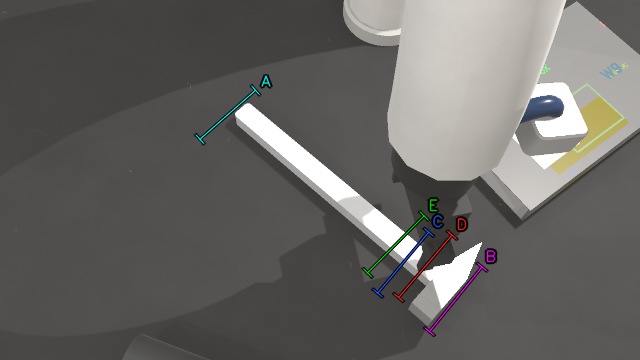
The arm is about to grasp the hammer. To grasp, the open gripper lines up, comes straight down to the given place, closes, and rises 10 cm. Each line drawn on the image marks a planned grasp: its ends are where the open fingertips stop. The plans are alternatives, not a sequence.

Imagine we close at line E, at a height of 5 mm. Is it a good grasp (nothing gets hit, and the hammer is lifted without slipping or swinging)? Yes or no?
Yes

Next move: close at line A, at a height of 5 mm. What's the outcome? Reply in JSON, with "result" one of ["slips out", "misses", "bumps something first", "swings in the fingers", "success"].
{"result": "misses"}

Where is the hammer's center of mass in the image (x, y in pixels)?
(425, 269)

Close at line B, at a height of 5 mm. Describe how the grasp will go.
A finger catches its edge, and pushes it aside.
